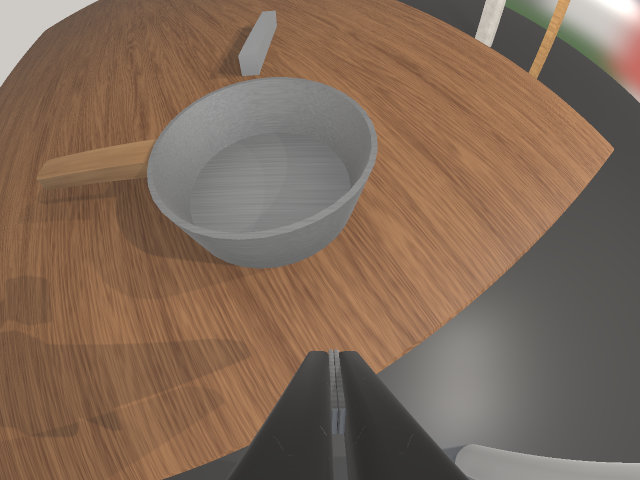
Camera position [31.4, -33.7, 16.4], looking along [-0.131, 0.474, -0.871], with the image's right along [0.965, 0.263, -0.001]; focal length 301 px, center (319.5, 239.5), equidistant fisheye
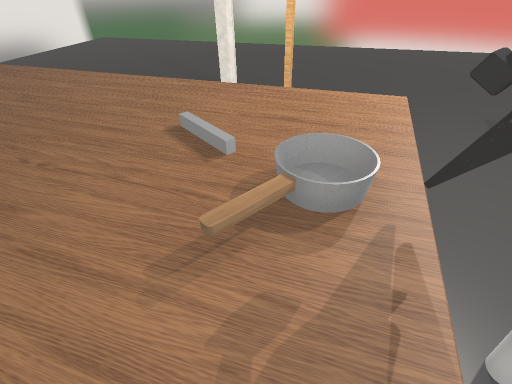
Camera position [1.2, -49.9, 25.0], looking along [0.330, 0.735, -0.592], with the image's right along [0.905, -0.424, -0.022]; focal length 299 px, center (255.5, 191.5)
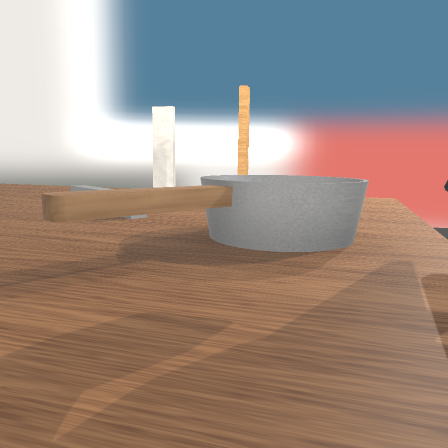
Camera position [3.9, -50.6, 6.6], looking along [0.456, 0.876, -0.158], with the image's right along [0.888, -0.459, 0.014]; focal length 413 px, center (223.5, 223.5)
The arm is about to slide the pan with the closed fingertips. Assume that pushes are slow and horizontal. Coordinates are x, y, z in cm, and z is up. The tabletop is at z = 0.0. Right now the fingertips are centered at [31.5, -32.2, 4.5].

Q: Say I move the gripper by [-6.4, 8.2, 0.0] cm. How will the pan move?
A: It slides along with almost no turn.

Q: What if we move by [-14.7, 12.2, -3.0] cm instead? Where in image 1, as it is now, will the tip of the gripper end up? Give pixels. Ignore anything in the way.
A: [187, 144]

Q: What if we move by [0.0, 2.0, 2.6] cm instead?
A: [351, 291]

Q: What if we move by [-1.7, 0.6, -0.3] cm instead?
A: [294, 334]

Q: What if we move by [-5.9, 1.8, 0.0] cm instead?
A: [212, 279]

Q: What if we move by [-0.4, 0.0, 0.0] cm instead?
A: [322, 357]

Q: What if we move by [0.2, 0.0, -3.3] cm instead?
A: [333, 368]
